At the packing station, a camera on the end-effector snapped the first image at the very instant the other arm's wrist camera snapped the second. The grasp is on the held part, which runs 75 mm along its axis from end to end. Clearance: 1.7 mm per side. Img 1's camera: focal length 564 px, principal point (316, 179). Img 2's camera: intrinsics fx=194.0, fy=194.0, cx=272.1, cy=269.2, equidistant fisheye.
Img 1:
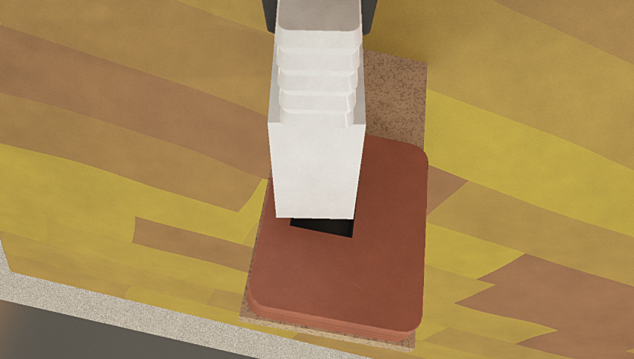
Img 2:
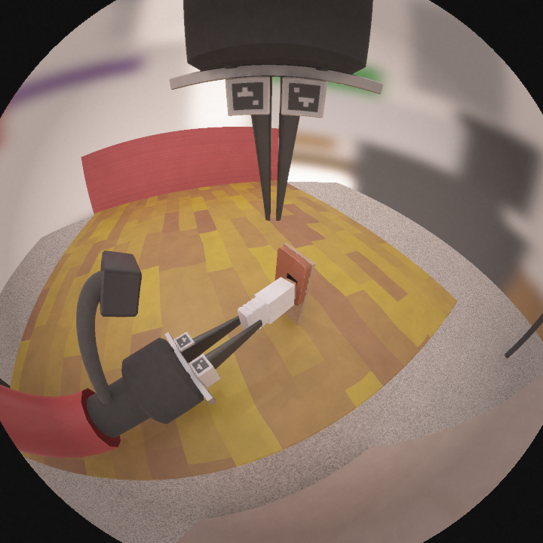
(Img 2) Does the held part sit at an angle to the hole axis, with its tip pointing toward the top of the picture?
yes
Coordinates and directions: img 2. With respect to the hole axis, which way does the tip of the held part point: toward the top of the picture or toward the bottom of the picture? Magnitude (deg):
up, 9°
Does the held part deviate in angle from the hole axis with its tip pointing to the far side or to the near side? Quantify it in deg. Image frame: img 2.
far side, 4°
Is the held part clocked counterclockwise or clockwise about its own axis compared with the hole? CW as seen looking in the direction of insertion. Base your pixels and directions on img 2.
counterclockwise
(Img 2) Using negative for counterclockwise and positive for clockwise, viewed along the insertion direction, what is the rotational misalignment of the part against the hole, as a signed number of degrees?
-7°
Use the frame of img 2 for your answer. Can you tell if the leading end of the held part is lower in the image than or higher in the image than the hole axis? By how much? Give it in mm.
lower, 3.2 mm
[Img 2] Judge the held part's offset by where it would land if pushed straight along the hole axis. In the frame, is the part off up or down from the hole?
down
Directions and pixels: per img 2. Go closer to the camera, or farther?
Farther.
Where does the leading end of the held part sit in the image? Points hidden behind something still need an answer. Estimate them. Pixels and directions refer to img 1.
(315, 184)
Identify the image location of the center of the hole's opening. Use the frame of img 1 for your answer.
(327, 190)
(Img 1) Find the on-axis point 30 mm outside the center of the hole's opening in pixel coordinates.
(347, 135)
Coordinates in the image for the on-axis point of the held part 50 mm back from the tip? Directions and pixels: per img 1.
(317, 66)
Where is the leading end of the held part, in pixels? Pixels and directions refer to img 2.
(291, 288)
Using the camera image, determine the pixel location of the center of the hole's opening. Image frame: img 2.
(290, 285)
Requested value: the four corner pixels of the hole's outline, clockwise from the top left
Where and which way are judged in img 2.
(287, 272), (297, 281), (294, 297), (285, 289)
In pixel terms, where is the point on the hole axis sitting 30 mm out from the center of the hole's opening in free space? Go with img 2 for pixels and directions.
(271, 295)
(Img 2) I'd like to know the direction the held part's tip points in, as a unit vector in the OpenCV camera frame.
[0.71, -0.44, 0.56]
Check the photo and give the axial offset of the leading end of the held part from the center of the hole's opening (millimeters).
1.9 mm
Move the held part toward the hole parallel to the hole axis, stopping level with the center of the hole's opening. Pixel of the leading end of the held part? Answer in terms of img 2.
(292, 287)
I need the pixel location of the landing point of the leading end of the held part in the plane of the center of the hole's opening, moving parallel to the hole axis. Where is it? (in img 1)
(314, 187)
